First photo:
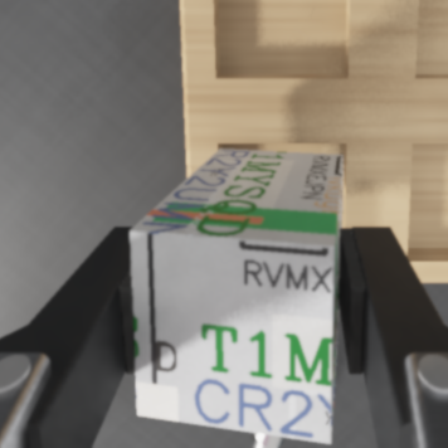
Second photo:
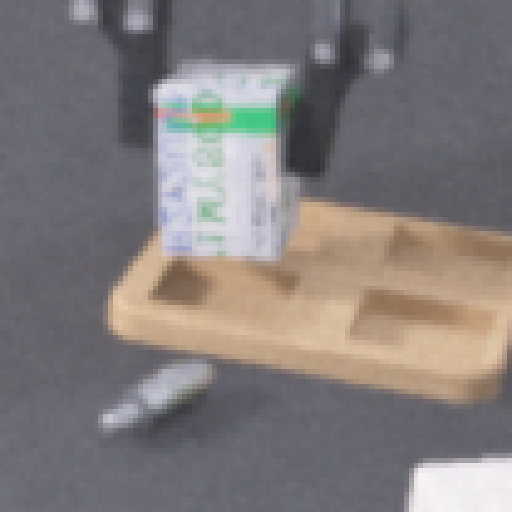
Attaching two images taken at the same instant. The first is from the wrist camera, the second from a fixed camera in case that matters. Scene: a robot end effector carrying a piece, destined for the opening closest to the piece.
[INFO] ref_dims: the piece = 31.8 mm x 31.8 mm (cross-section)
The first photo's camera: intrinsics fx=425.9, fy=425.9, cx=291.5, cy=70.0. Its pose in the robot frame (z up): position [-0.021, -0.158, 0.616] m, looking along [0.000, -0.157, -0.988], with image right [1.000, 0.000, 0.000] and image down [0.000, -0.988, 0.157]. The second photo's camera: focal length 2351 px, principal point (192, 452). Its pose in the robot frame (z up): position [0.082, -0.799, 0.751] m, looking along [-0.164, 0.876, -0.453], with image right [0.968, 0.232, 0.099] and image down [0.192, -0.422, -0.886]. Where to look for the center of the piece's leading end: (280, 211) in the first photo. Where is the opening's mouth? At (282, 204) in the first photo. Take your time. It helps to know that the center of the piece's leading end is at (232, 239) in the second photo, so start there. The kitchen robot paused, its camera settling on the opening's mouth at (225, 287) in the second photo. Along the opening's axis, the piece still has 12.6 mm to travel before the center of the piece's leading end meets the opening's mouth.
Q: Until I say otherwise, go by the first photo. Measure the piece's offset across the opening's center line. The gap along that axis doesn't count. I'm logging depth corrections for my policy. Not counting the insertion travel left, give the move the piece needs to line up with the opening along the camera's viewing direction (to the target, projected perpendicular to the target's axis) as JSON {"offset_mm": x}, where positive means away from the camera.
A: {"offset_mm": 4}
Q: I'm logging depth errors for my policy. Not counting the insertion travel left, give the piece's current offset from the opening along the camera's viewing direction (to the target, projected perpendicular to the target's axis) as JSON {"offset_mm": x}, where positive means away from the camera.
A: {"offset_mm": -4}
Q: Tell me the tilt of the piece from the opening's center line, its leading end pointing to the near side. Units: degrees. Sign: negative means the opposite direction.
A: -3
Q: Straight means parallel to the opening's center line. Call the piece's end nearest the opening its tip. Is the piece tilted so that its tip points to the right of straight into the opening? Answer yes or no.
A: yes
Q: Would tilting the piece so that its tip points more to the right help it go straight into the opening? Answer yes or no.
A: no
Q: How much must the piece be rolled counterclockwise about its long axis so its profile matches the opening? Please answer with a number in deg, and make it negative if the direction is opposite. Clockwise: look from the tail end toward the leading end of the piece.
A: 0
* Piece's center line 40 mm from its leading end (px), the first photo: (238, 315)
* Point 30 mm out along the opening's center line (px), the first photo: (279, 268)
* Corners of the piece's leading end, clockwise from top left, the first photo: (220, 148), (343, 154), (341, 275), (221, 264)
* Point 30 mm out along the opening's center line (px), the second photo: (237, 184)
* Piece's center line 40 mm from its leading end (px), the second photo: (228, 94)
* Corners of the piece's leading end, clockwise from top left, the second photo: (189, 220), (301, 224), (278, 258), (162, 254)
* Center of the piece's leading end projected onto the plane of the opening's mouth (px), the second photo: (228, 281)
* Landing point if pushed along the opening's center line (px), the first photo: (281, 190)
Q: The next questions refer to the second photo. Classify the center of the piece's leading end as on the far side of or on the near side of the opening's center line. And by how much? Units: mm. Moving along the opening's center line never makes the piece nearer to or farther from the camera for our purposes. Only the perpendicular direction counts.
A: Far side, 4 mm
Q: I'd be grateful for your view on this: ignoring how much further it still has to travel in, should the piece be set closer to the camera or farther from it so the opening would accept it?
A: closer
